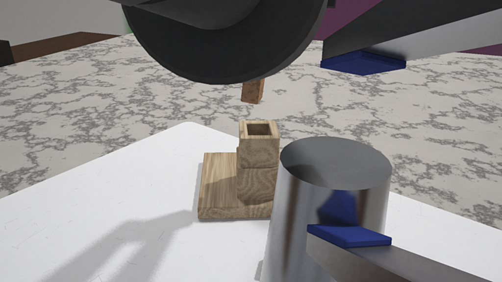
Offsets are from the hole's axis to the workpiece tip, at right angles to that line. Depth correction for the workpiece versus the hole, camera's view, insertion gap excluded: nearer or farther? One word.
farther

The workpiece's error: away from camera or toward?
Toward the camera.

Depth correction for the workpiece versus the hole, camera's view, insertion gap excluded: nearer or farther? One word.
farther

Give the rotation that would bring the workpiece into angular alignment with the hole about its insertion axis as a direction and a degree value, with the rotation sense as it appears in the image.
anticlockwise 16 deg

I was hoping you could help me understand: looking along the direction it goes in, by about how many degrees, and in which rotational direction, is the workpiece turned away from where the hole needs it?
16° clockwise

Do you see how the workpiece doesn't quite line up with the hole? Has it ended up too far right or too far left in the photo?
It's ended up too far left.

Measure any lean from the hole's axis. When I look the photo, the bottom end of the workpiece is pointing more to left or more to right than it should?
left
